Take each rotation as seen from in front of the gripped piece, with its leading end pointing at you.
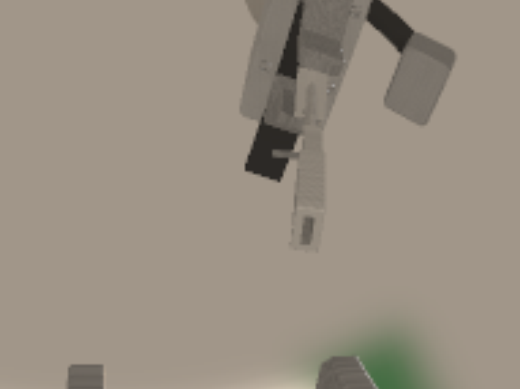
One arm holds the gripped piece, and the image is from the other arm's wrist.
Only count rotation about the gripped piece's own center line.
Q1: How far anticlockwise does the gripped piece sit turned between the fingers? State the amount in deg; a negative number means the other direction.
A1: +14
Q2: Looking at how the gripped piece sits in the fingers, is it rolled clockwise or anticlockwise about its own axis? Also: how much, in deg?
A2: 14 degrees anticlockwise
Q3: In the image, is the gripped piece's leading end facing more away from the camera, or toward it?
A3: toward
